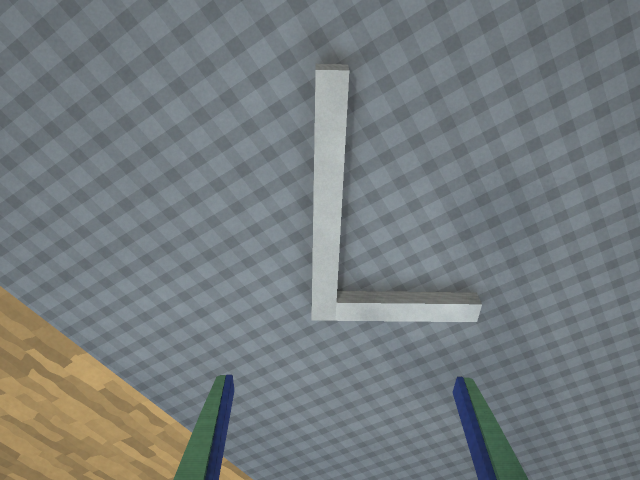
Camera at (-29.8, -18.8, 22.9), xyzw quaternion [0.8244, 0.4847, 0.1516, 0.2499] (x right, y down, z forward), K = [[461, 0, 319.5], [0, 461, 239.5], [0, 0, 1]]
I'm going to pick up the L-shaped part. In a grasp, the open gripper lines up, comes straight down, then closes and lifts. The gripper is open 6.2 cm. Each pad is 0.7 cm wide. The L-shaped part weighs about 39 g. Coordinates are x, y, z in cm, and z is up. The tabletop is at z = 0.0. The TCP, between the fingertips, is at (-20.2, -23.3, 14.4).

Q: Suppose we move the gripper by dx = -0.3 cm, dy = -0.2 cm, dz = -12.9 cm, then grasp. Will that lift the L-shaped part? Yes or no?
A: No
